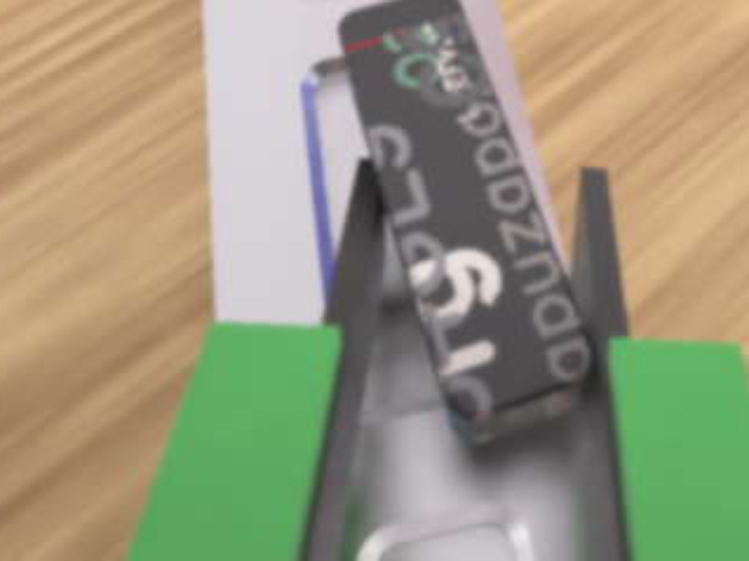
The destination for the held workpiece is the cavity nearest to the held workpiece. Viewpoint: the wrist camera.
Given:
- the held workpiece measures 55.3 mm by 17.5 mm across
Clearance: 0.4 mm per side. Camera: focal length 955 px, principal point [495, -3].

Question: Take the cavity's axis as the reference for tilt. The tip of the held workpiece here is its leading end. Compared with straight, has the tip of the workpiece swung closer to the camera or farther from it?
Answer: farther
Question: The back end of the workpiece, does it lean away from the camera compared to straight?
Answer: No
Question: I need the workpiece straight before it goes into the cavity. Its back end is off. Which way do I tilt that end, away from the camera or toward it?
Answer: Away from the camera.
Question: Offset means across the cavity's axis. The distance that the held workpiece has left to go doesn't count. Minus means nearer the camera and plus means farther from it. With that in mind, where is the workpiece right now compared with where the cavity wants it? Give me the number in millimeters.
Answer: -7.9 mm
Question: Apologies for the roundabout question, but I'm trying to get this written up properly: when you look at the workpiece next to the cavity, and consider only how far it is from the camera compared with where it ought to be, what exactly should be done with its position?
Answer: Move it farther from the camera
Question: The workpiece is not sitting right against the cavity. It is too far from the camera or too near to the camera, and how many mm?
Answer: Too near to the camera, by 7.9 mm.
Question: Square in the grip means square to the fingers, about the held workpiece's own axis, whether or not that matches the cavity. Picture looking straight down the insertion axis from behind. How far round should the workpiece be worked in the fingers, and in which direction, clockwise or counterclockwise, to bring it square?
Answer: 21° clockwise
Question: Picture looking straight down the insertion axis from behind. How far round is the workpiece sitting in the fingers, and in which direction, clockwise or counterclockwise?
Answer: 21° counterclockwise
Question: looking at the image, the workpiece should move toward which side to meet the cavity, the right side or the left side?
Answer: the left side
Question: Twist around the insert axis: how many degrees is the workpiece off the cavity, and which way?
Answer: 7°, counterclockwise
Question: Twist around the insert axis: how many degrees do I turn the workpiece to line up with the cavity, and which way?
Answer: 7°, clockwise
